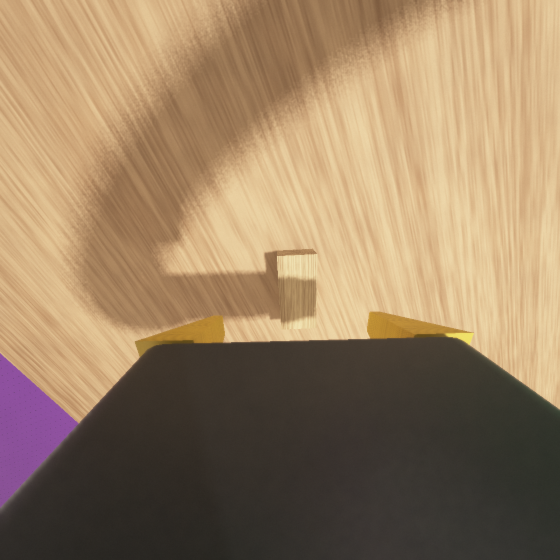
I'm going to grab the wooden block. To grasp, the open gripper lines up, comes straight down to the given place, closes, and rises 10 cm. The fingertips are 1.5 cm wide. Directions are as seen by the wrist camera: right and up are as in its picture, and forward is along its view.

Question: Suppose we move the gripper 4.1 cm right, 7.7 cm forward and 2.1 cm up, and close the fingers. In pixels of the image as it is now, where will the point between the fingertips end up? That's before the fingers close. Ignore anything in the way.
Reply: [328, 288]

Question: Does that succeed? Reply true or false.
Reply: false
